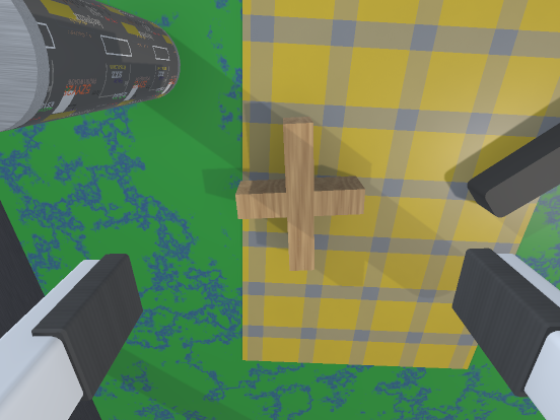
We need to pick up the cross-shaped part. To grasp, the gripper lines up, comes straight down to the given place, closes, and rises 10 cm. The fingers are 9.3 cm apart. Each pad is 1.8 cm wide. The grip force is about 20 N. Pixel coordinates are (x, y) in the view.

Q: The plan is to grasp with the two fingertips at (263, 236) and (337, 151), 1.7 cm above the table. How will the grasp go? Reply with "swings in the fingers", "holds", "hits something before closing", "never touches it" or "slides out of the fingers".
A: holds
